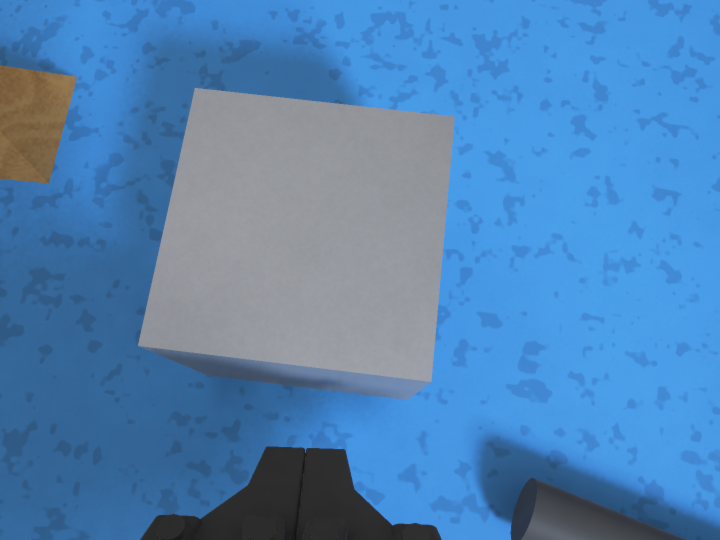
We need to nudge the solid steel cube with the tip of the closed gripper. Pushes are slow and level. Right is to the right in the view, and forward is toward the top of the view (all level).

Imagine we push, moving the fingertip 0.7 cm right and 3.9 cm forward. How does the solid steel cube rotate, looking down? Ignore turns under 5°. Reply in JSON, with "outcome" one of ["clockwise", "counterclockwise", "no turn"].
{"outcome": "counterclockwise"}
